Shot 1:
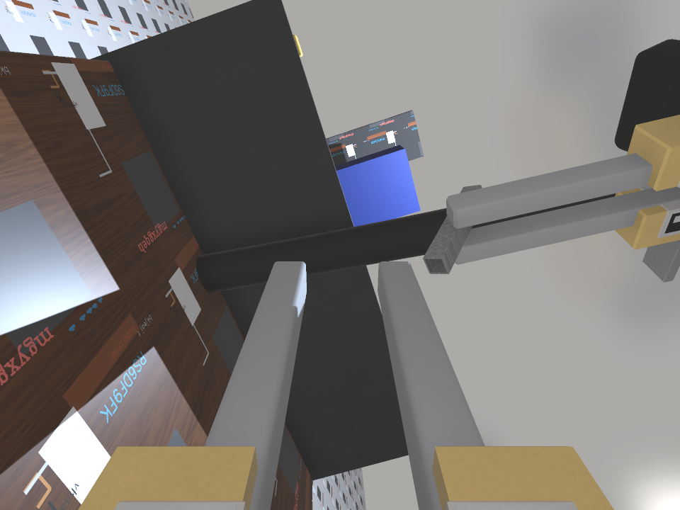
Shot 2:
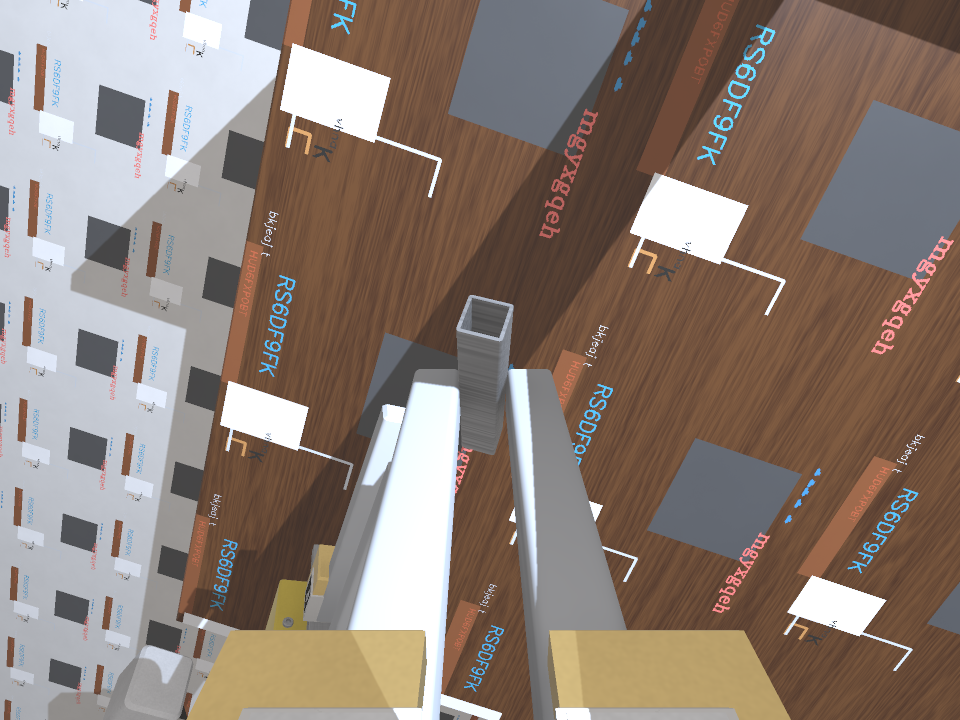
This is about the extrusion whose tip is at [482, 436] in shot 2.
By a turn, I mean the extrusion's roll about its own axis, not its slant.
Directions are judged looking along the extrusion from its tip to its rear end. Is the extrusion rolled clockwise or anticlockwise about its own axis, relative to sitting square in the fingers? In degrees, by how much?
17° anticlockwise

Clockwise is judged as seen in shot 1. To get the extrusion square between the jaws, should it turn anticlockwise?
No
